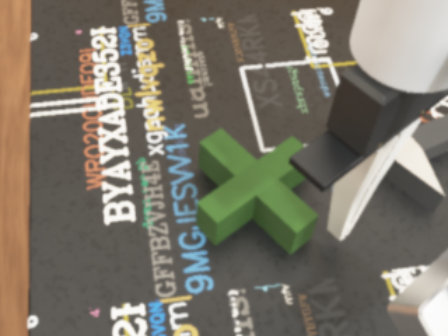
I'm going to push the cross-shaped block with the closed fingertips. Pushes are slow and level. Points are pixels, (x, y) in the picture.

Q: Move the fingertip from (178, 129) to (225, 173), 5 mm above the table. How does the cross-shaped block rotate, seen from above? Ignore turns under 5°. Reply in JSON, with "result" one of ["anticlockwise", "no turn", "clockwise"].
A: {"result": "no turn"}
